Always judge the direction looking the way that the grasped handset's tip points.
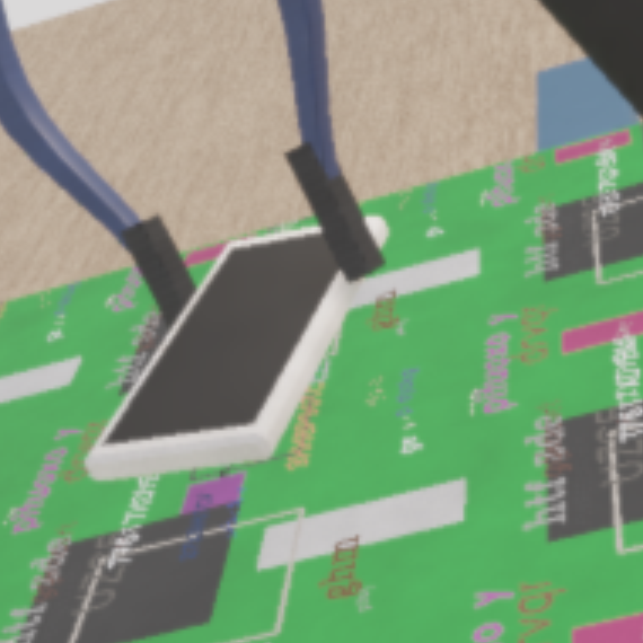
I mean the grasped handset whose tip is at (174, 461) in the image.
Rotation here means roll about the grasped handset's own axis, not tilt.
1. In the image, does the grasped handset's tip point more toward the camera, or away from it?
toward
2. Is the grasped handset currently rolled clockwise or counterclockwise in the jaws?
counterclockwise
